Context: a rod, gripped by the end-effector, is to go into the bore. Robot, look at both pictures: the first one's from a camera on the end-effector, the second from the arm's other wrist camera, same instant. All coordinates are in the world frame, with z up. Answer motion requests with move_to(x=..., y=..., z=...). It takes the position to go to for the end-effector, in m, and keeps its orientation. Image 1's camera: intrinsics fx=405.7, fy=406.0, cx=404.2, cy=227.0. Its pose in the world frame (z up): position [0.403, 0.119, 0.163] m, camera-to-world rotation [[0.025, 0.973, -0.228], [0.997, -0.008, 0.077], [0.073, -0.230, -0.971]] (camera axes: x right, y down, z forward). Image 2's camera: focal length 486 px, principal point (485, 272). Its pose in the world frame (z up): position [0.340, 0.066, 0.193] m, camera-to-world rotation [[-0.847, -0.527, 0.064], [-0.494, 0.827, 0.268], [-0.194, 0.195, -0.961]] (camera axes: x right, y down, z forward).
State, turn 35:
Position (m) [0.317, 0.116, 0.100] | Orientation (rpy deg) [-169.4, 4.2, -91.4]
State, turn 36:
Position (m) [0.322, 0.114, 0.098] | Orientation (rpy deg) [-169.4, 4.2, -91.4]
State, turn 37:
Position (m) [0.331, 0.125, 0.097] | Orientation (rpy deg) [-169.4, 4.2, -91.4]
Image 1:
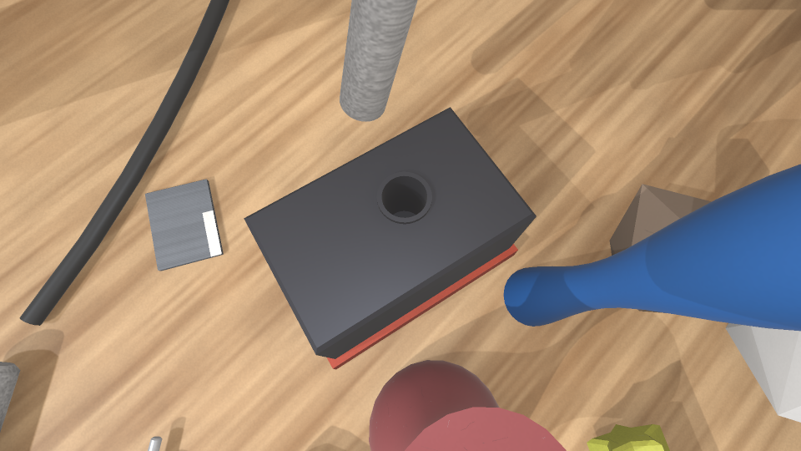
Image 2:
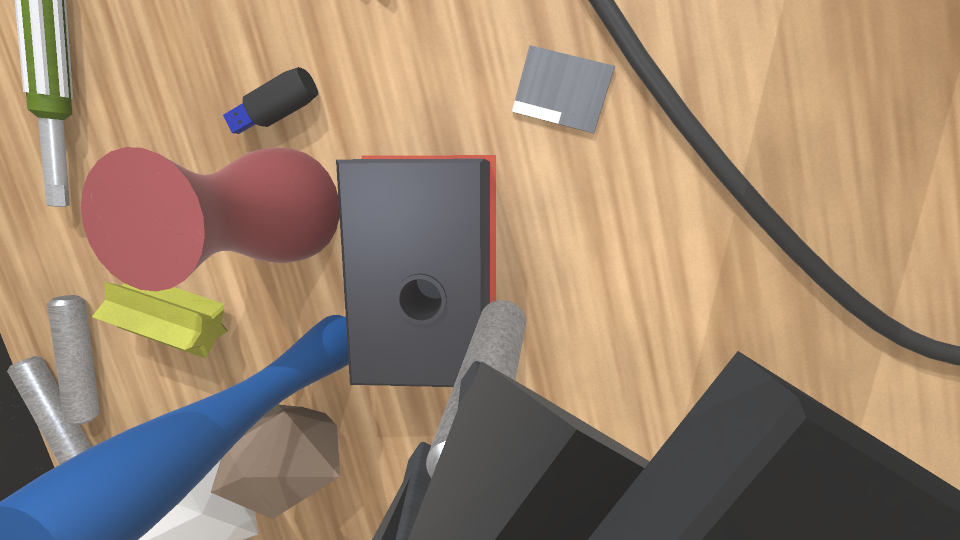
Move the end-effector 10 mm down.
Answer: move_to(x=0.331, y=0.125, z=0.087)
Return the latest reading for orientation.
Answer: [-169.4, 4.2, -91.4]
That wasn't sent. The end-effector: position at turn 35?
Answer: [0.317, 0.116, 0.100]
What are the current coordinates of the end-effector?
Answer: [0.331, 0.125, 0.097]
